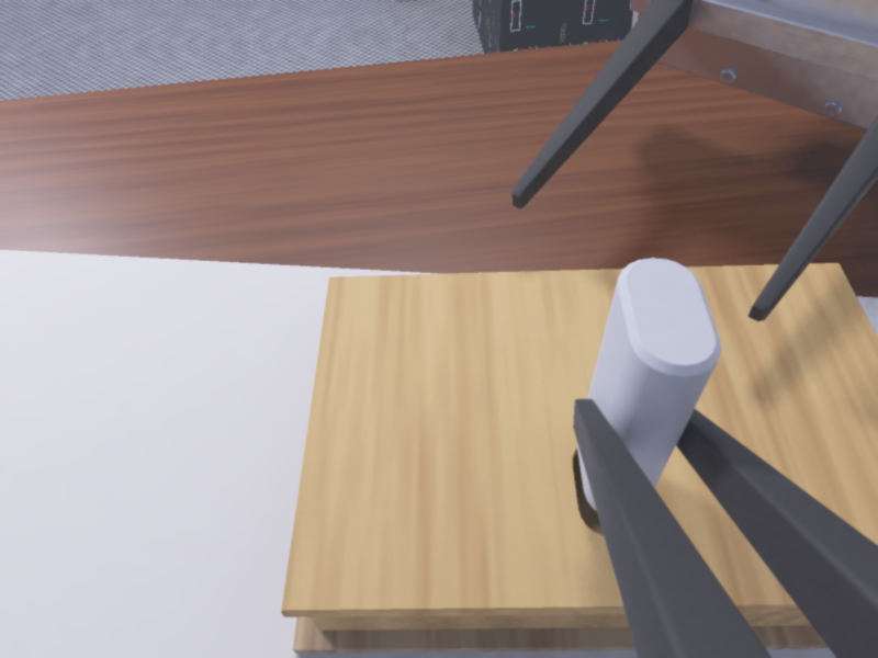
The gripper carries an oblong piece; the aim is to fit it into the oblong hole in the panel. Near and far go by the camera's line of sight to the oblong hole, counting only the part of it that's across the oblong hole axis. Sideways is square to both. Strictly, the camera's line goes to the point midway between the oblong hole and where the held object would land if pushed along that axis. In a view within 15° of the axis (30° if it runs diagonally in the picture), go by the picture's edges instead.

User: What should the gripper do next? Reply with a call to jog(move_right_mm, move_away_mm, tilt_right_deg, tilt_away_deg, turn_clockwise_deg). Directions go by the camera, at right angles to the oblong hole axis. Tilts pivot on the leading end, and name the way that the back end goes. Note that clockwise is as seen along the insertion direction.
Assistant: jog(0.1, 0.1, 0, 0, 0)
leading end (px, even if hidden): (610, 469)
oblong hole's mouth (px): (605, 485)
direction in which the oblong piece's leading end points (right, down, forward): [0.04, 0.63, 0.78]
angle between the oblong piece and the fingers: 54 degrees
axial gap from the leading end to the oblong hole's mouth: 8.0 mm
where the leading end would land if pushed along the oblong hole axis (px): (604, 486)
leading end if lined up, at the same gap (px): (611, 469)
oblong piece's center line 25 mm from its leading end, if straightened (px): (633, 405)
